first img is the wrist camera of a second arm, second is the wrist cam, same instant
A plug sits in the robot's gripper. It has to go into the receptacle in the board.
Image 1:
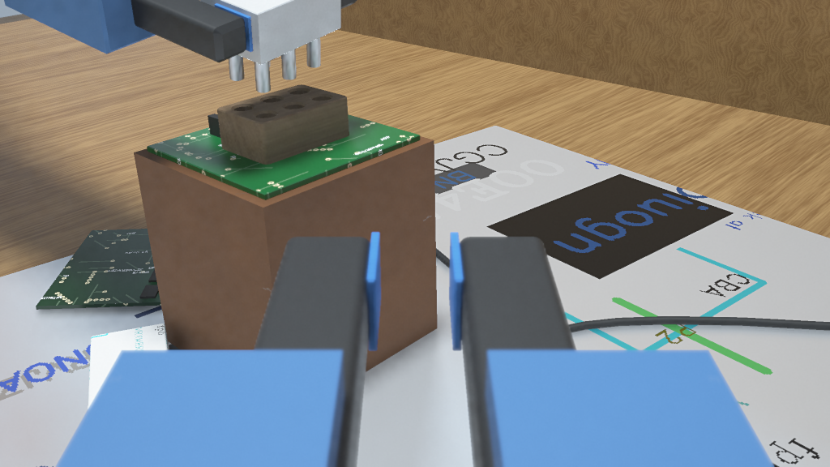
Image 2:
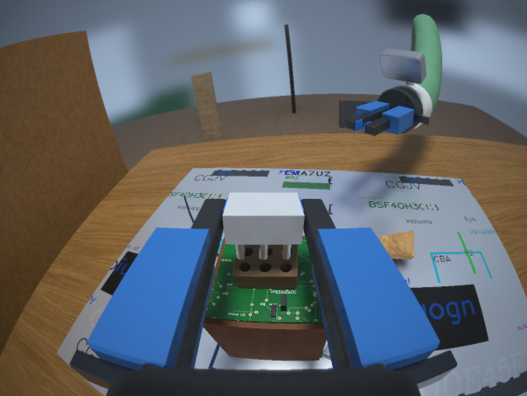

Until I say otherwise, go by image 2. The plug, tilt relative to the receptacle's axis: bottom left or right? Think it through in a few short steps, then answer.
Bottom at (263,250)
20 mm back along its center line: (263,219)
If it were straight, that would be at (258,224)
The difference has a component of 5.4 px right
At about 1.98 px/mm, that's 5.4 / 1.98 = 2.7 mm
Its back end leans asin(2.7 / 20) = 8° that way, so its bottom points left
Final answer: Left

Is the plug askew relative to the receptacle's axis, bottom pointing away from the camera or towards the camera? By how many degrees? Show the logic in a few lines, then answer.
Bottom at (263,250)
20 mm back along its center line: (263,219)
If it were straight, that would be at (258,224)
The difference has a component of 4.4 px away from the camera
At about 1.31 px/mm, that's 4.4 / 1.31 = 3.4 mm
Its back end leans asin(3.4 / 20) = 10° that way, so its bottom points towards the camera
Final answer: 10° towards

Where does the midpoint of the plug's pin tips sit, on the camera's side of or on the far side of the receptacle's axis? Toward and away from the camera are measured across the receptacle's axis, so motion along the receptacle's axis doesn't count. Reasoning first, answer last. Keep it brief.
Image 2: bottom at (263,250), receptacle at (266,258)
Image 1: bottom at (276,71), receptacle at (282,102)
Let g be the gap along the axis, d the offset away from image 2's camera, and s the offset to the right in image 2
s ≈ -0.6 mm
In image 2 it looks 5.0 mm out along the axis: 0.63 g + 0.77 d = 5.0
In image 1 it looks 10.5 mm out along the axis: 0.96 g - 0.18 d - 0.22 s = 10.5
Solving: g = 10.4 mm, d = -2.0 mm
Final answer: Camera's side

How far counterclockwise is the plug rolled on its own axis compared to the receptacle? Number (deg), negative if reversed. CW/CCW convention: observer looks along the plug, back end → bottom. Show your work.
Across its bottom, its midline runs from (239,250) to (287,250)
Matched to the receptacle, that would run from (239,248) to (287,251)
So it's rolled about 6° counterclockwise
Final answer: +6
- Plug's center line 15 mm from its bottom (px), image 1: (274,29)
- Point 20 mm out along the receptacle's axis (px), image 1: (277,43)
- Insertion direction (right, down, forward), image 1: [0.03, 0.90, 0.44]
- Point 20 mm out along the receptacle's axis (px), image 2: (261,235)
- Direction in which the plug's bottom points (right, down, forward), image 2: [0.00, 0.90, 0.43]
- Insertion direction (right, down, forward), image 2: [0.12, 0.80, 0.58]
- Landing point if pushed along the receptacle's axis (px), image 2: (265,261)
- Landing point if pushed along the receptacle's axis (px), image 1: (279,101)

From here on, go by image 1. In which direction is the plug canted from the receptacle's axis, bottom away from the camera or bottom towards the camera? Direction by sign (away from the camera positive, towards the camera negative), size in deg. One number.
+12

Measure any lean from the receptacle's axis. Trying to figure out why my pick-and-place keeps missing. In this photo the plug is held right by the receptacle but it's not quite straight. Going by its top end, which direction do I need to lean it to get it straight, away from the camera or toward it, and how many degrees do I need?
Away from the camera, 12°

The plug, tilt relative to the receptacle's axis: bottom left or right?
Left

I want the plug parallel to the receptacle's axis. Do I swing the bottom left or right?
Right

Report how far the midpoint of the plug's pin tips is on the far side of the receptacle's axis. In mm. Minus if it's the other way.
+1.7

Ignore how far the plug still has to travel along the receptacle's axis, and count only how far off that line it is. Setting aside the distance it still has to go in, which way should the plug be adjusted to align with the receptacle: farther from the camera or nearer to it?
Nearer
